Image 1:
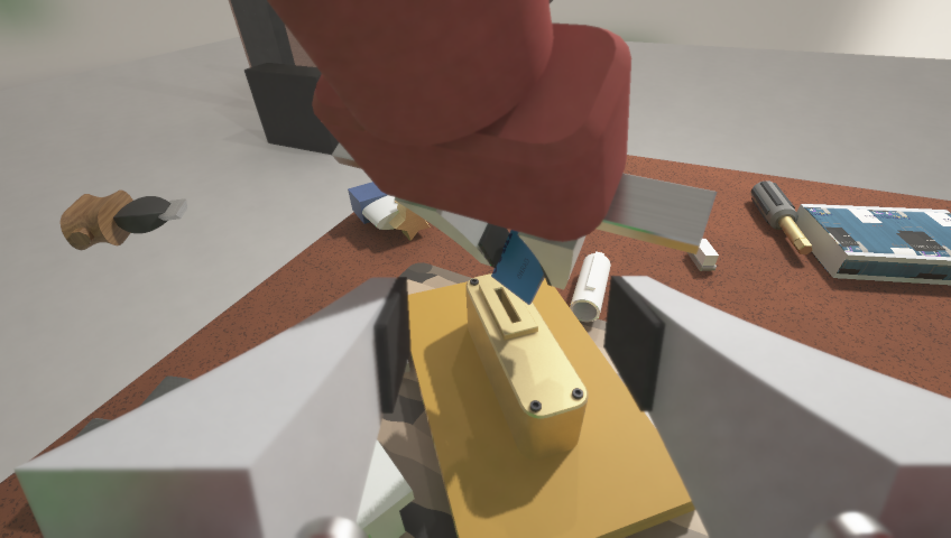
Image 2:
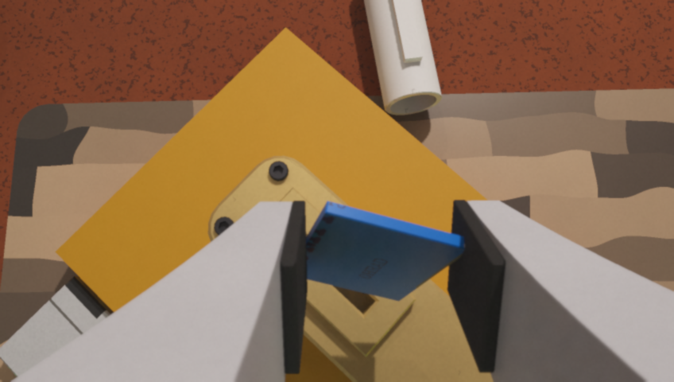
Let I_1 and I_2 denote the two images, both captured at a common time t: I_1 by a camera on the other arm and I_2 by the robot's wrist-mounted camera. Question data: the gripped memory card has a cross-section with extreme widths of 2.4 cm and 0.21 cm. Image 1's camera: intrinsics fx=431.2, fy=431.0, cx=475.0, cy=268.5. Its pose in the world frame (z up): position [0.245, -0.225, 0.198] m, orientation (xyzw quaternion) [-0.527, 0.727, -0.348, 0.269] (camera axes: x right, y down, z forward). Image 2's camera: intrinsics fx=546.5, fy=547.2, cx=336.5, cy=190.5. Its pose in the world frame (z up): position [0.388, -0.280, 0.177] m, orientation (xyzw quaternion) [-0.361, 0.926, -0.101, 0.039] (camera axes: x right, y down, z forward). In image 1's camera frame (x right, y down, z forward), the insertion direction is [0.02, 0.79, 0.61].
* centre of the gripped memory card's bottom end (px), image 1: [510, 290]
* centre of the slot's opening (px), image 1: [506, 304]
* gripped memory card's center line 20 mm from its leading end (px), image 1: [526, 256]
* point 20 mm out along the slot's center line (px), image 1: [507, 273]
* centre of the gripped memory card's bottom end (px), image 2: [344, 283]
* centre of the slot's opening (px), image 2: [328, 269]
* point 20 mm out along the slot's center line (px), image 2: [326, 261]
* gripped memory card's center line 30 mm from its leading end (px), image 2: [395, 230]
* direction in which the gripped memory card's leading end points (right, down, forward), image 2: [-0.26, 0.43, 0.87]
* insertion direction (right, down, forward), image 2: [0.00, 0.22, 0.98]
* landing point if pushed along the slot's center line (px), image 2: [343, 286]
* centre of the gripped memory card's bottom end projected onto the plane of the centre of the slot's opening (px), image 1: [509, 311]

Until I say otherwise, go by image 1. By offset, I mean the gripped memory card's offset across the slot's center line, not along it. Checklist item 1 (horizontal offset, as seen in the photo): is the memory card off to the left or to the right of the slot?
Right

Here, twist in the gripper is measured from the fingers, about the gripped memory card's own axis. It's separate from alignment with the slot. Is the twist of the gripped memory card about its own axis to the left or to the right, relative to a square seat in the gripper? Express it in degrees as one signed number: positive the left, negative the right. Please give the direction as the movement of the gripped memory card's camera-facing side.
9

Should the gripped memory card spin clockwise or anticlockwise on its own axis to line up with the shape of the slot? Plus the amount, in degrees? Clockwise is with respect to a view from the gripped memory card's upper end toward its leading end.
clockwise, 32°

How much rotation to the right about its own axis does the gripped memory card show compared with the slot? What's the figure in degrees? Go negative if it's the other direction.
32

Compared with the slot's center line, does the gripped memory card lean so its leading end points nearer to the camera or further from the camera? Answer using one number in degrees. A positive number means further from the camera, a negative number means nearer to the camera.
-6

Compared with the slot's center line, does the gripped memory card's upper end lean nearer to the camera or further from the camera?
further

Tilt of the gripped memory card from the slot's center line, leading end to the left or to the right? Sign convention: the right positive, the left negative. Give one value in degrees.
-19

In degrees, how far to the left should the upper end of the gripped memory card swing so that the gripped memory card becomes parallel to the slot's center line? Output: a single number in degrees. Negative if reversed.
19

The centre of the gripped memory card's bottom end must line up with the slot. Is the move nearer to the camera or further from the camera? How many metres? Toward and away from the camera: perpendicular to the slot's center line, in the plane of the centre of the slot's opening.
further, 0.0052 m

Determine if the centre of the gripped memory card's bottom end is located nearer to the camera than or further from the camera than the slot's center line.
nearer
